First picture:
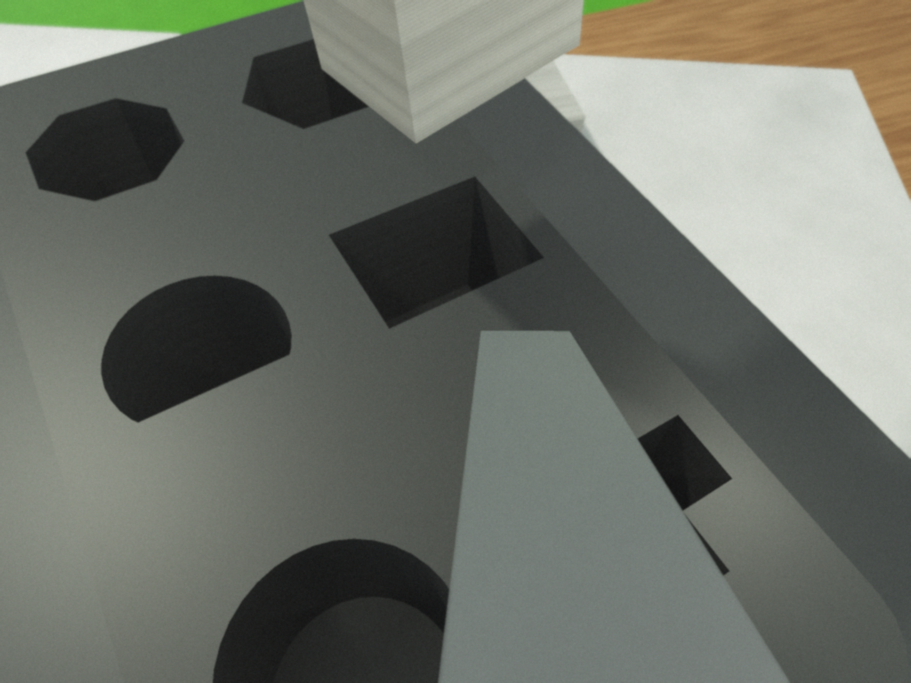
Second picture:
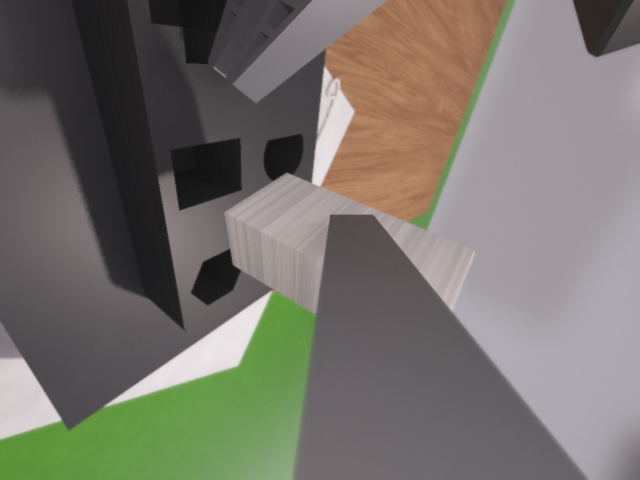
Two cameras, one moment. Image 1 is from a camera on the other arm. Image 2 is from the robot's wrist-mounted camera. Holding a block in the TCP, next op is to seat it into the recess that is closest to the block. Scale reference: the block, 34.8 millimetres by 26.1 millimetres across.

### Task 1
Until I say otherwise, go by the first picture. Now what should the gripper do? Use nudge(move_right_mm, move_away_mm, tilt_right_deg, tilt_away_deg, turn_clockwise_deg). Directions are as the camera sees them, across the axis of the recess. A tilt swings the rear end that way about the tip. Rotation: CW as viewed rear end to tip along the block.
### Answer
nudge(-2.3, -7.9, 6, 0, 9)
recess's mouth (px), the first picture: (435, 246)
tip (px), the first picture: (450, 60)
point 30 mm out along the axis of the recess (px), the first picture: (436, 130)
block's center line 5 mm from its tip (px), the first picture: (447, 33)
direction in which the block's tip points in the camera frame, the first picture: [0.07, 0.55, 0.83]
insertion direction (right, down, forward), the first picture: [-0.03, 0.55, 0.83]
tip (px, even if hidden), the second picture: (259, 217)
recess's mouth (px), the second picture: (211, 172)
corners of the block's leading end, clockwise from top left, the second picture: (224, 212), (284, 174), (284, 221), (232, 261)
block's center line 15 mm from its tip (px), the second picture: (288, 231)
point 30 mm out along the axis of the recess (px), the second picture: (256, 193)
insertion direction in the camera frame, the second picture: [-0.79, -0.40, 0.46]
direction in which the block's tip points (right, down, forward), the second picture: [-0.83, -0.41, 0.37]
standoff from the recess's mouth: 38.2 mm
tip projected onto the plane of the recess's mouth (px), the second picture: (201, 187)
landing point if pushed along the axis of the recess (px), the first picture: (446, 218)
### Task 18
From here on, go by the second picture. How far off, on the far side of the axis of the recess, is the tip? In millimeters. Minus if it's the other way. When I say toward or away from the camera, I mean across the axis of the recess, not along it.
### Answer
-1.5
